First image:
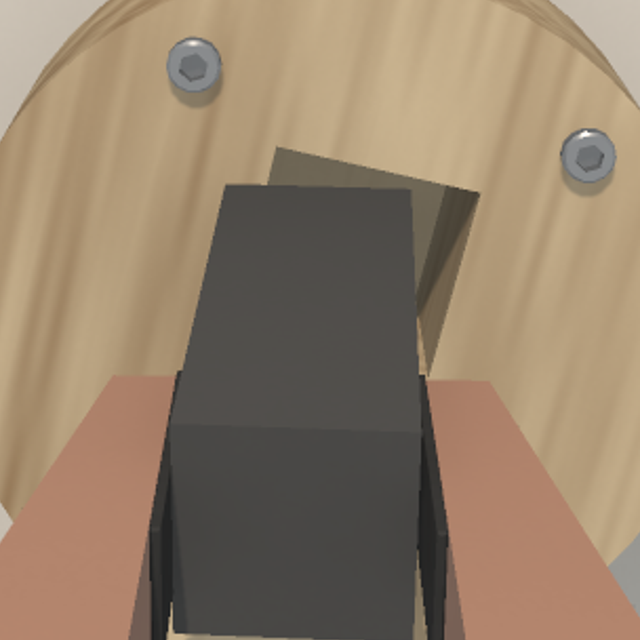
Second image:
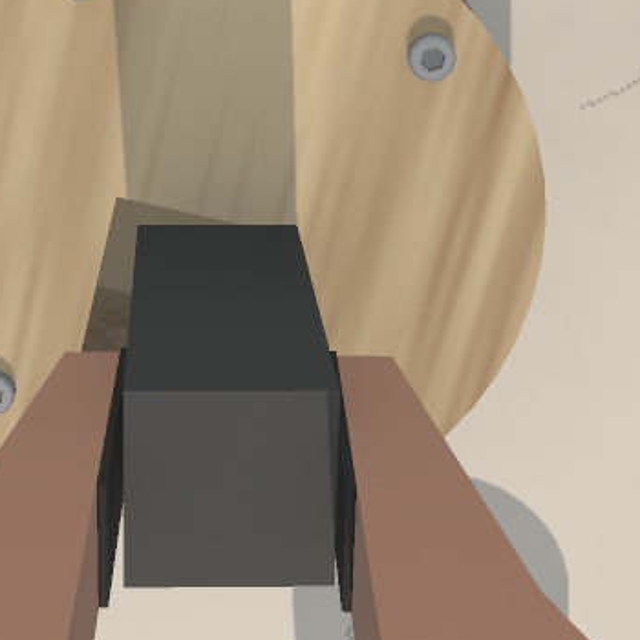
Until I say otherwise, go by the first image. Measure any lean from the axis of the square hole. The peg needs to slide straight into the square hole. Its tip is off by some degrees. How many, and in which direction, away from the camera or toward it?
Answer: 3 degrees, toward the camera.
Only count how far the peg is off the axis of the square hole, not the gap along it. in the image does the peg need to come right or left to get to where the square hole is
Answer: right
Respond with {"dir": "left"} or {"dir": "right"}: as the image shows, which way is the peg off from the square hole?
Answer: {"dir": "left"}
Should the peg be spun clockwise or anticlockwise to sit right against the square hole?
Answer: clockwise
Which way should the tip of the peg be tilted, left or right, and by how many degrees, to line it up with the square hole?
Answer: Left, 2 degrees
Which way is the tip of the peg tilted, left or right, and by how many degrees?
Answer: Right, 2 degrees
